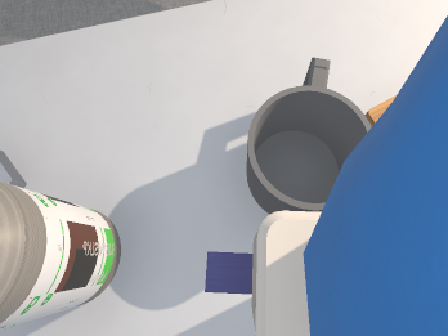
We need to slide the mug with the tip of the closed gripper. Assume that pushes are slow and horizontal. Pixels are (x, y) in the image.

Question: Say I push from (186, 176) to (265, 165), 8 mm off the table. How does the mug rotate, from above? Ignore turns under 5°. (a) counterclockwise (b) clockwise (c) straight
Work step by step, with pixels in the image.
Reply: In the image, it goes mostly right.
The center of mass is at (301, 153). Projected to the push's height, it's at (296, 162).
The push's line passes through the center of mass.
Pushing right, through the center of mass, slides it with almost no turn.
Answer: c
